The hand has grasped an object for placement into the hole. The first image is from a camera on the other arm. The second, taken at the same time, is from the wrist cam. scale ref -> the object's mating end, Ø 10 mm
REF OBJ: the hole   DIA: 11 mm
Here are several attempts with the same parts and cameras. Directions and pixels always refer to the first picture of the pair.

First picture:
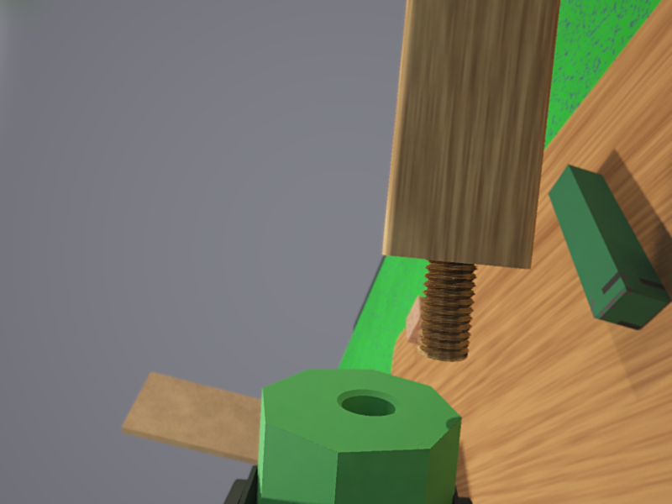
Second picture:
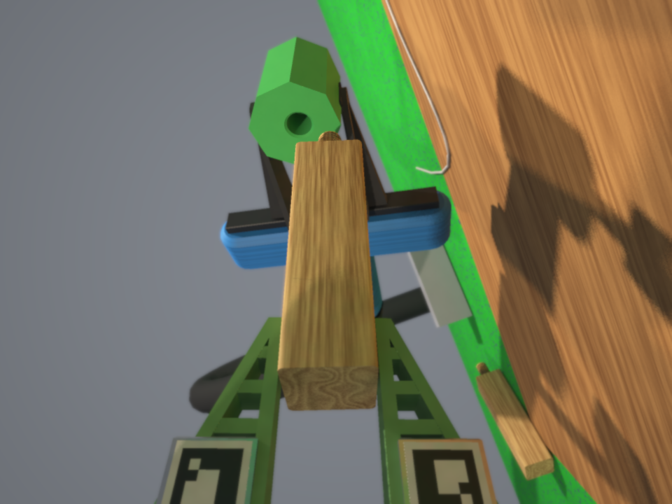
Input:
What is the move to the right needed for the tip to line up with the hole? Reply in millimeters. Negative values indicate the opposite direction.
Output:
-13
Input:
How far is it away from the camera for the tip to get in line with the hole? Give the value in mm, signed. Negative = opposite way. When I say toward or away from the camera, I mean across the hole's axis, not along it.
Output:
+1
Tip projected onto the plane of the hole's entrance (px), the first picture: (436,413)

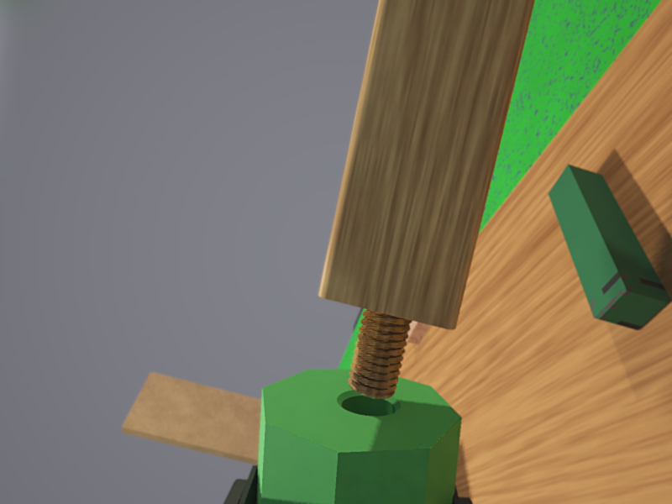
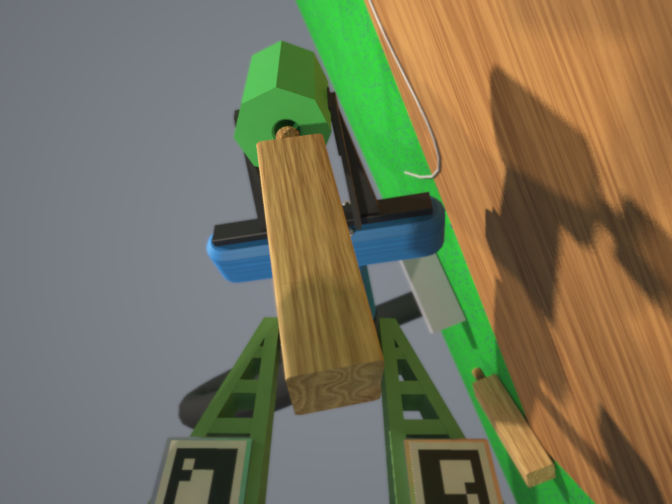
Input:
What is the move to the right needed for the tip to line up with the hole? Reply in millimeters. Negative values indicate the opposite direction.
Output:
0
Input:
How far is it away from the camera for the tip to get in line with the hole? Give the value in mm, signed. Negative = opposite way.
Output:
0
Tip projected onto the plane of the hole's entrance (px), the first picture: (370,401)

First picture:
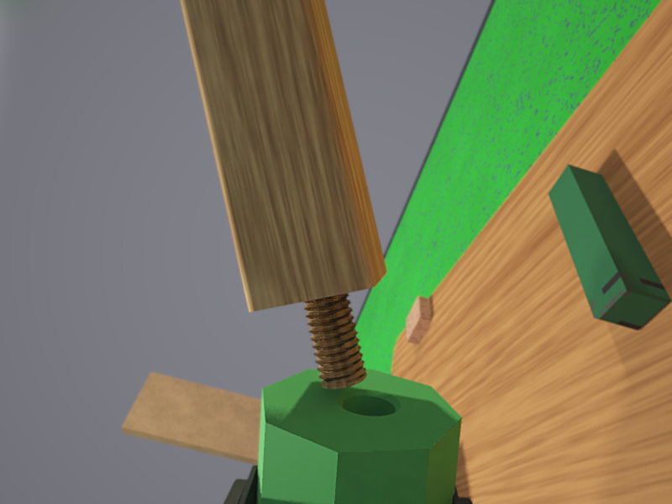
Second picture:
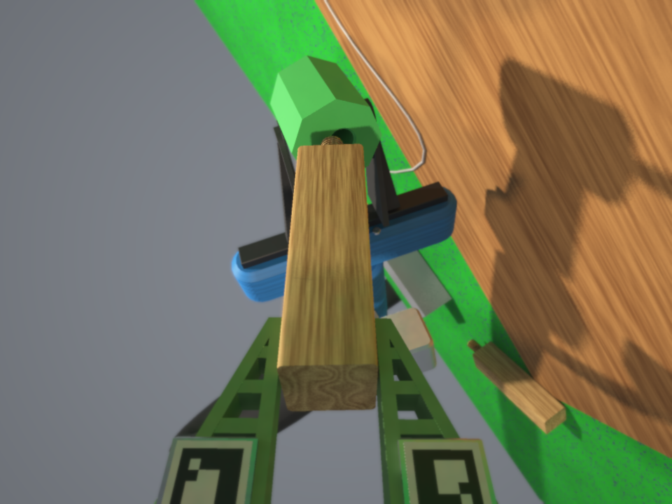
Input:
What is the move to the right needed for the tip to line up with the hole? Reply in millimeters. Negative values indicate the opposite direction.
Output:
+5
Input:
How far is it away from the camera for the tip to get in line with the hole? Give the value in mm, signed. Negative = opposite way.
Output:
-2
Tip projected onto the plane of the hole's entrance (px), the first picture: (343,396)

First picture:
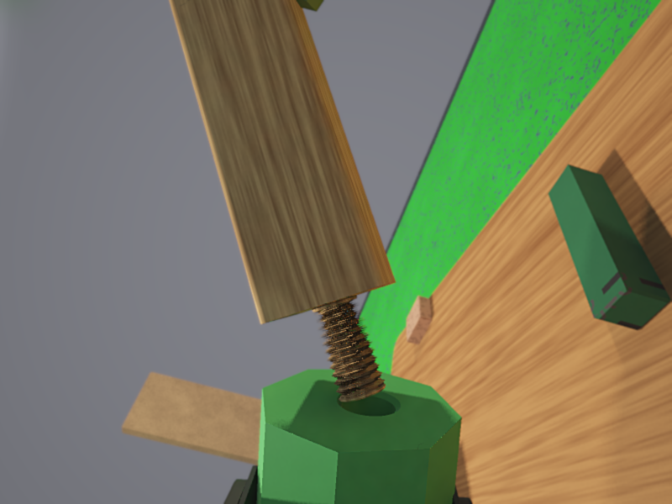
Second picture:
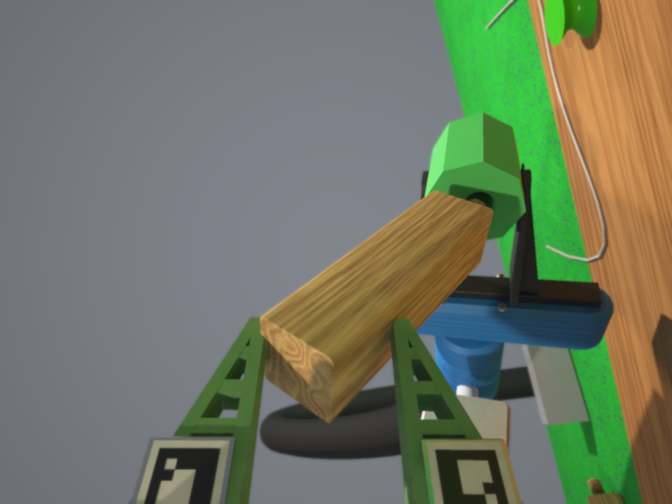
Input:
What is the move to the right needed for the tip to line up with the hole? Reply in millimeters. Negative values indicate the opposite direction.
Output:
+1
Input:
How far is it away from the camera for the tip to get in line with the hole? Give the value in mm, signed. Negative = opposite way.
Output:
+1
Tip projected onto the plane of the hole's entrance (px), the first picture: (362,403)

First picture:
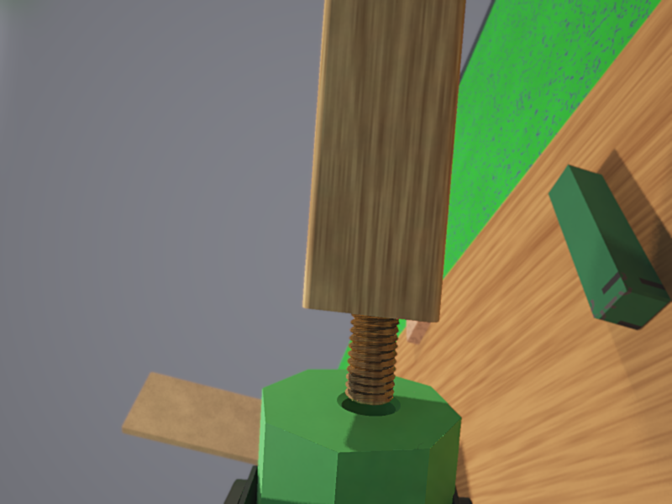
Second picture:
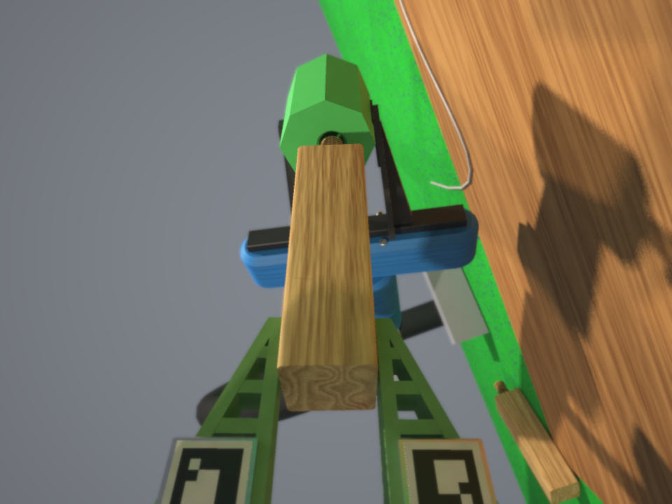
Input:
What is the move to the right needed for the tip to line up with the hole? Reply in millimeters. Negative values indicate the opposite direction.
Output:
0
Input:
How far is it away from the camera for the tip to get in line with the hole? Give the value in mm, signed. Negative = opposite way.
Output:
0
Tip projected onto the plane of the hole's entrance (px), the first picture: (368,401)
